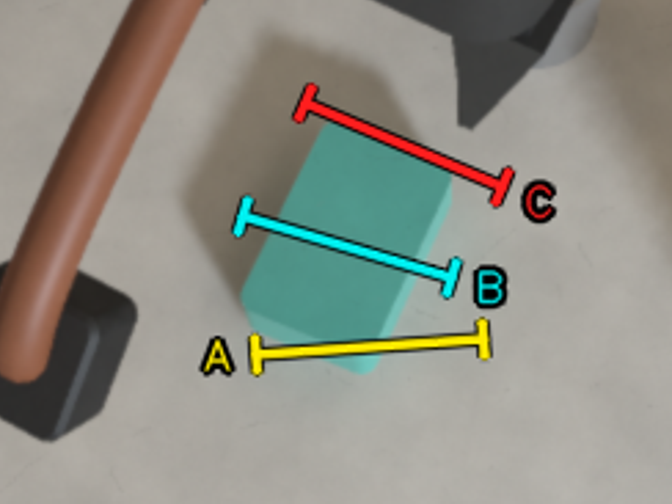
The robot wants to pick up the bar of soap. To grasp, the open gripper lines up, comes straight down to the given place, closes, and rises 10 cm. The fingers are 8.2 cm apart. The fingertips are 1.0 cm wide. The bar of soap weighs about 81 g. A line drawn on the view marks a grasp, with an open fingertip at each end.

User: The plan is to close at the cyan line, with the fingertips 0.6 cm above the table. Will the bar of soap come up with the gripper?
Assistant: Yes
